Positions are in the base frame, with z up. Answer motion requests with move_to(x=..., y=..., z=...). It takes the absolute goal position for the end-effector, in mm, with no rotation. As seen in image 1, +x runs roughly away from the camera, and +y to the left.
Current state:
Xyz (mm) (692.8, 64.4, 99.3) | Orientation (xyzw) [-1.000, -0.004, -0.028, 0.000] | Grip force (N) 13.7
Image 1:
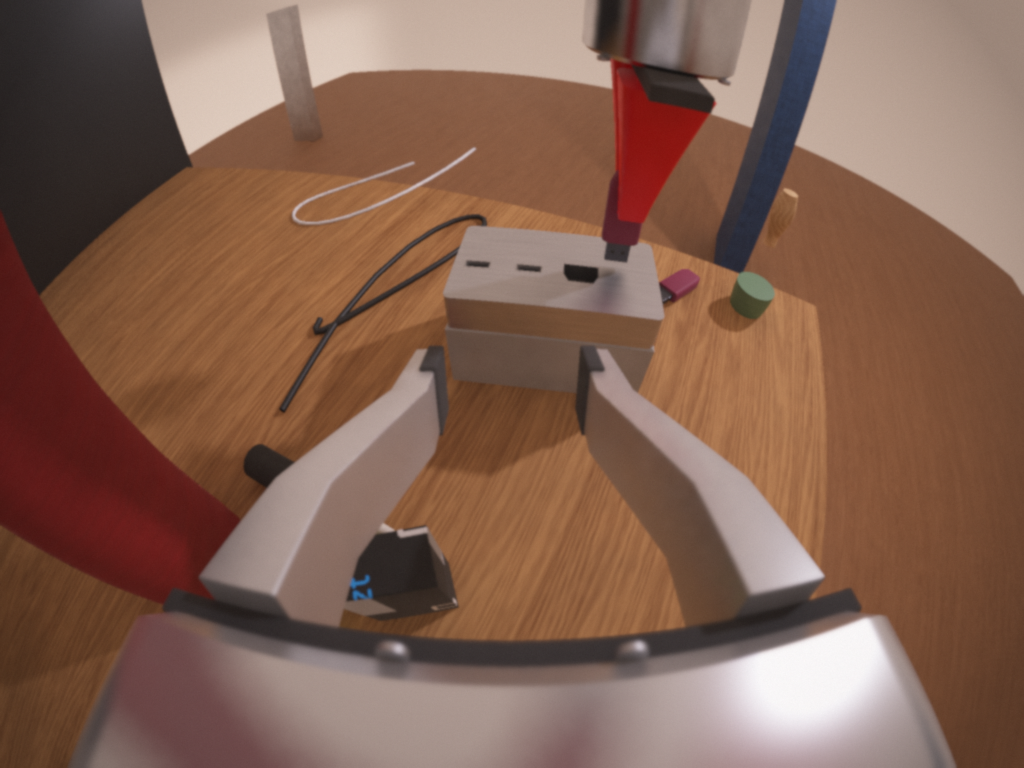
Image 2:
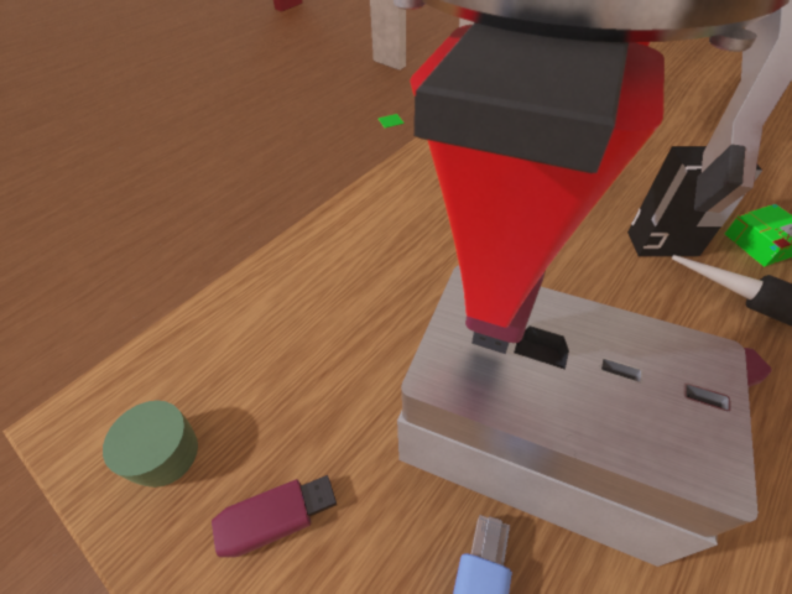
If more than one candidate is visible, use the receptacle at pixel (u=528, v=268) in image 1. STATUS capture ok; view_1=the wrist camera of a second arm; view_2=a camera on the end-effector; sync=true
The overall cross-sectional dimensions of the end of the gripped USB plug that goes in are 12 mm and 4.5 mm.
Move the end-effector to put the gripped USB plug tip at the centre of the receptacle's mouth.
move_to(x=683.3, y=108.0, z=94.5)

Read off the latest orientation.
[-1.000, -0.004, -0.028, 0.000]

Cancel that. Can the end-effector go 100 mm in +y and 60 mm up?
move_to(x=692.8, y=164.4, z=159.3)
